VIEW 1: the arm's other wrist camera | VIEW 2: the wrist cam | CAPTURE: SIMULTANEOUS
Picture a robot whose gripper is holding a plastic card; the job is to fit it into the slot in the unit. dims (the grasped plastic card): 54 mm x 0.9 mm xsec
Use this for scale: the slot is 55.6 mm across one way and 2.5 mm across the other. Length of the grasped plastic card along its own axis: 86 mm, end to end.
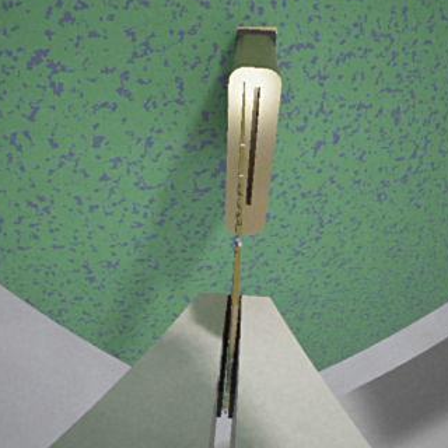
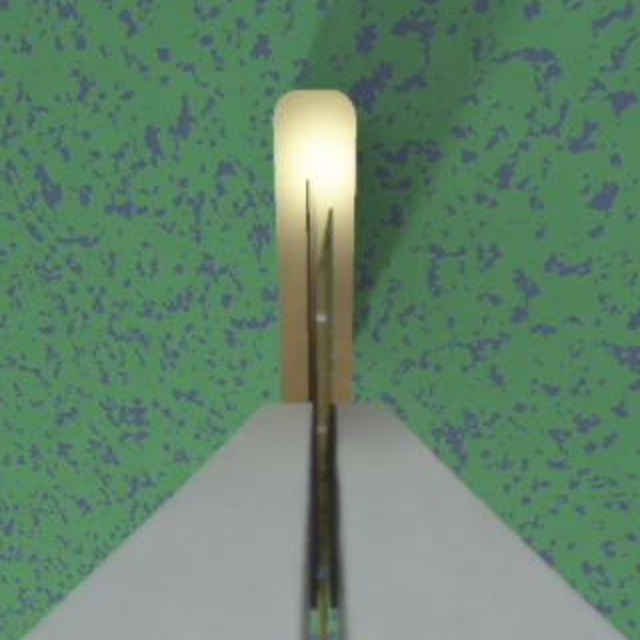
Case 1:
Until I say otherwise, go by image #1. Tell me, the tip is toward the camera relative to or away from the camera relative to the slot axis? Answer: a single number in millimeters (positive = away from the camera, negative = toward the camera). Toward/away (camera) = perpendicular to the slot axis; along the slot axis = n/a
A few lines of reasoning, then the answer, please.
Tip at (240, 149), slot at (252, 152)
Gap along the axis ≈ 7.0 mm
Pushed straight in, it lands at (241, 140)
Its miss has a component of 11.2 px toward the camera
Scale that way ≈ 2.18 px/mm
Offset = 11.2 / 2.18 = 5.1 mm
Final answer: -5.1
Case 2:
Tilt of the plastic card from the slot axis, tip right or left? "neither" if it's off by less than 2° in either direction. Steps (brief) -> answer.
Tip at (240, 149)
50 mm back along its center line: (236, 248)
If it were straight, that would be at (232, 248)
The difference has a component of 4.1 px right
At about 3.81 px/mm, that's 4.1 / 3.81 = 1.1 mm
Its back end leans asin(1.1 / 50) = 1° that way, so its tip points left
Final answer: neither
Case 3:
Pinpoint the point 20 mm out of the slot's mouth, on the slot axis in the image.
(251, 181)
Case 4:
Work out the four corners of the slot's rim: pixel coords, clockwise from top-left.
(253, 86), (260, 86), (250, 205), (245, 205)
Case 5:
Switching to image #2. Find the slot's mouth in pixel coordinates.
(312, 299)
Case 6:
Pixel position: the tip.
(330, 326)
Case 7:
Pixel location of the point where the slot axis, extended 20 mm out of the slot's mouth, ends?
(310, 317)
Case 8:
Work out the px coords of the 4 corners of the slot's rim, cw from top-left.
(305, 179), (316, 179), (317, 405), (308, 405)
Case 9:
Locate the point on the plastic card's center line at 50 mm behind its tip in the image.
(327, 400)
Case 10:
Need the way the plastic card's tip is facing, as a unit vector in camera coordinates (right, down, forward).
[0.02, -0.38, 0.92]
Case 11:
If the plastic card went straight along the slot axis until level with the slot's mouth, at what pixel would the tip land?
(330, 320)
